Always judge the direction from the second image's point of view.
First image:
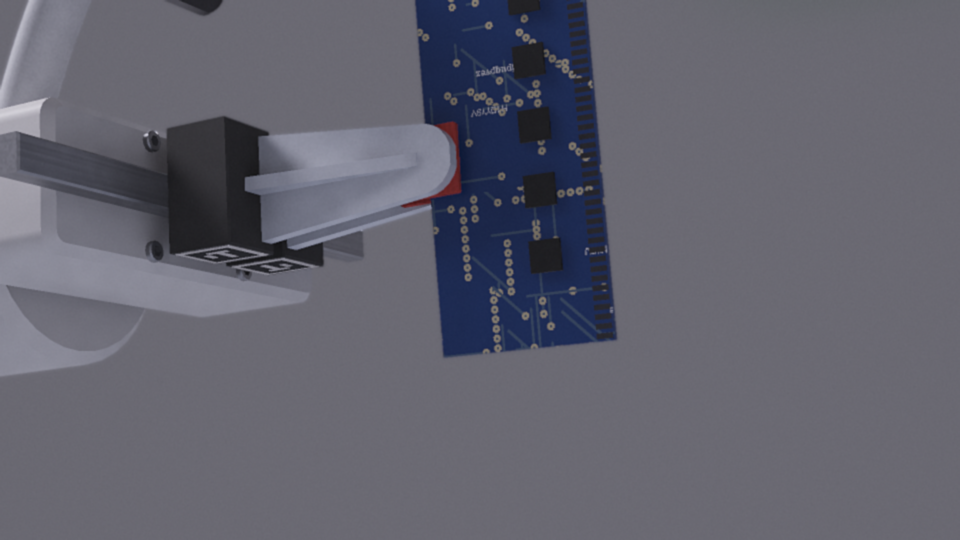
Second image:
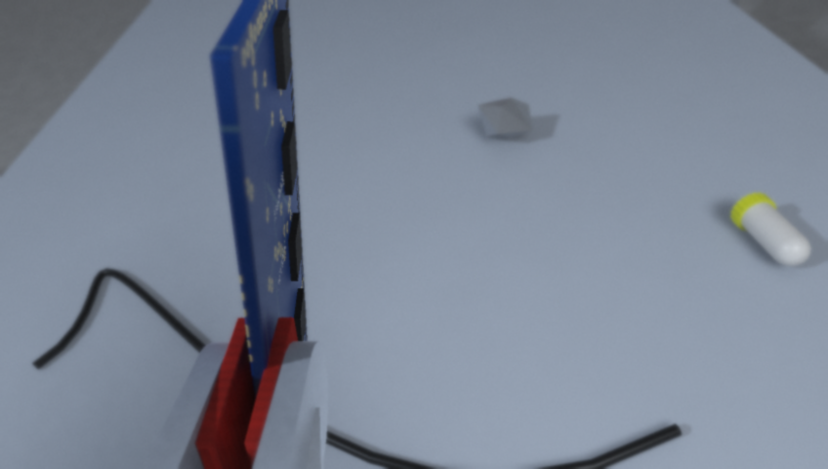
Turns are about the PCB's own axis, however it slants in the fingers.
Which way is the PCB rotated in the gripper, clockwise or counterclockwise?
Clockwise
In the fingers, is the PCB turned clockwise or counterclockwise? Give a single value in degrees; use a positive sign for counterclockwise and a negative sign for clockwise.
-4
